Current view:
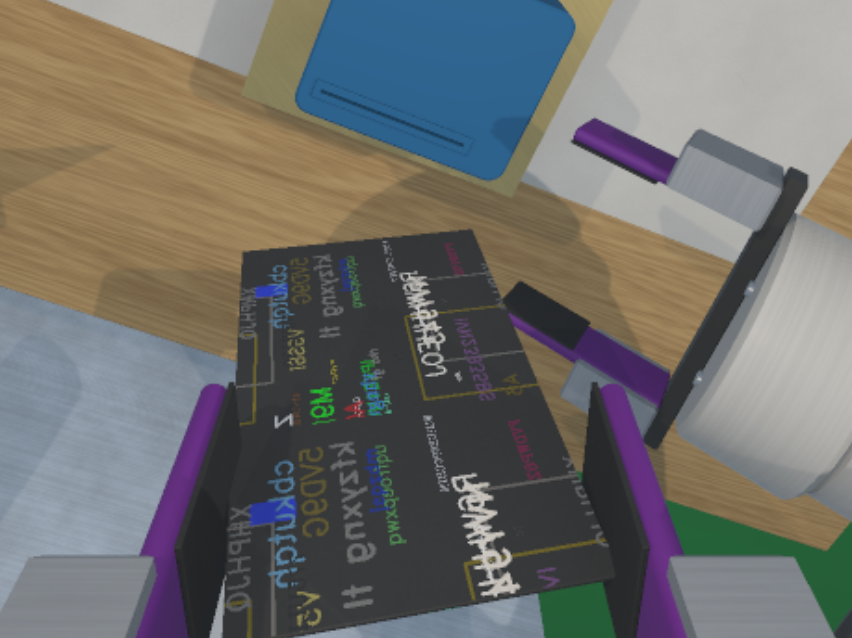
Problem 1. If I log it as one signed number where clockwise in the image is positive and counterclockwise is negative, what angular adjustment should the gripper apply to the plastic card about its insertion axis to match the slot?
22.6°
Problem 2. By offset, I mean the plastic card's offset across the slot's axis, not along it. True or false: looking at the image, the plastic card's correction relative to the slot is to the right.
True
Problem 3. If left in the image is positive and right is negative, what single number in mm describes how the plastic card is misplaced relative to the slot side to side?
+5.6 mm
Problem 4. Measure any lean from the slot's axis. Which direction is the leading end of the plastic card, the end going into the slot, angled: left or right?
left
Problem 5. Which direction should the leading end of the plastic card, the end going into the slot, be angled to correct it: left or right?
right
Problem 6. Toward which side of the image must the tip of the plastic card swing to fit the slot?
Right
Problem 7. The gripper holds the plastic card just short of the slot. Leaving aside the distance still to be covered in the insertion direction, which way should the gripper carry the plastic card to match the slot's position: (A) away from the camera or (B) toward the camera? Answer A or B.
A
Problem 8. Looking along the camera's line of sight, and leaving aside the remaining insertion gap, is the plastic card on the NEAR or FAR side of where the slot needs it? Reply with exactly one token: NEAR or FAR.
NEAR
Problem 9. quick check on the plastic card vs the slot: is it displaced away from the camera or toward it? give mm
toward the camera, 6.0 mm
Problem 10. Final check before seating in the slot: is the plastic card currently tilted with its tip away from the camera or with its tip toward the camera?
It is tilted with its tip 2.7° toward the camera.
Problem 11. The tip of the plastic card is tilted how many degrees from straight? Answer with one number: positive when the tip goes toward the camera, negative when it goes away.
+2.7°
